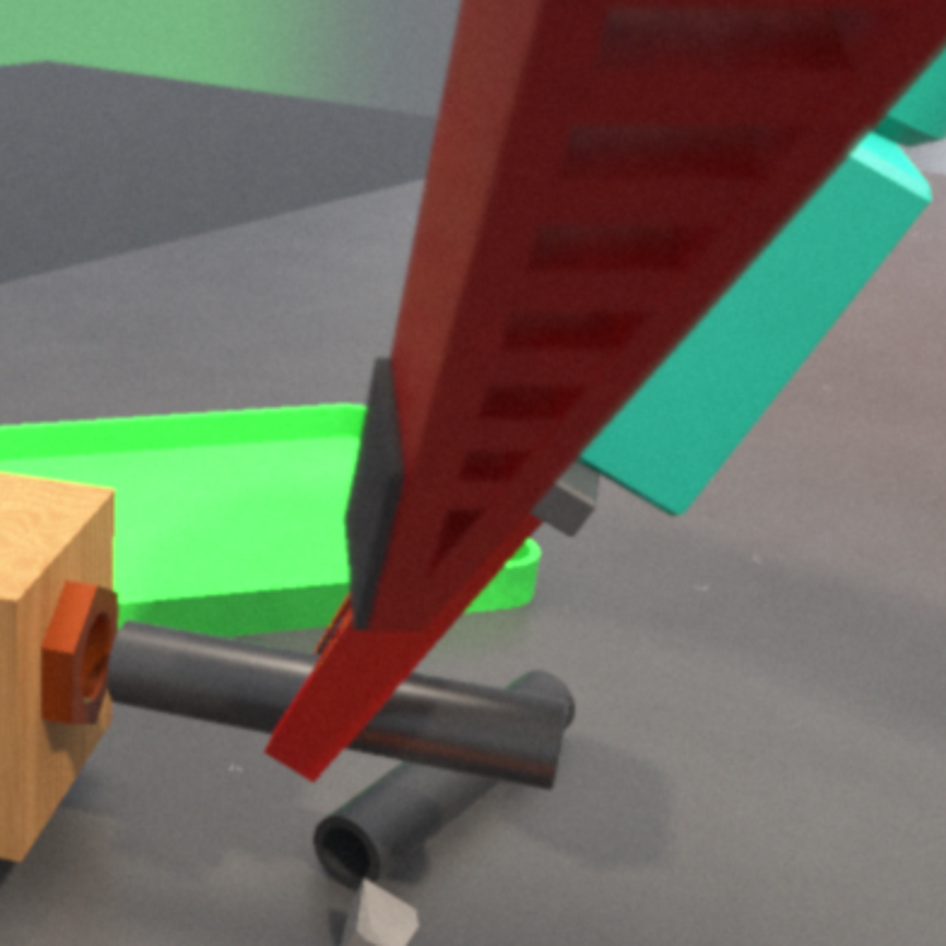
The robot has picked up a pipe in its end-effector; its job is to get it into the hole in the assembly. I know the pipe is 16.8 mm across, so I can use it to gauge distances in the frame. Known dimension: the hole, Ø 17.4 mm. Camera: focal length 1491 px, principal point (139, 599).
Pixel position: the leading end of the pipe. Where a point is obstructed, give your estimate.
(122, 661)
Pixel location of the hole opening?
(96, 656)
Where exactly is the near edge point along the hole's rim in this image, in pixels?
(84, 654)
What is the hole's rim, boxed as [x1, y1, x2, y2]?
[82, 614, 110, 698]
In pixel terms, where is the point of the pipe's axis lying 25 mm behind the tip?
(243, 684)
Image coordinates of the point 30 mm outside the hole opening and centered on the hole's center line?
(240, 682)
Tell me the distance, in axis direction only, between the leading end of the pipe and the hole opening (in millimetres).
6
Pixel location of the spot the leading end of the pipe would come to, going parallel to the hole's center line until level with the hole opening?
(91, 656)
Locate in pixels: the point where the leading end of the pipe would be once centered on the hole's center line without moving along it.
(126, 662)
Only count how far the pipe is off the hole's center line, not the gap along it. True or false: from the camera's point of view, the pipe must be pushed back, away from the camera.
True
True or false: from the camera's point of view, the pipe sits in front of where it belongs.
True
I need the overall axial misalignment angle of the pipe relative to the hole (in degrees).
2
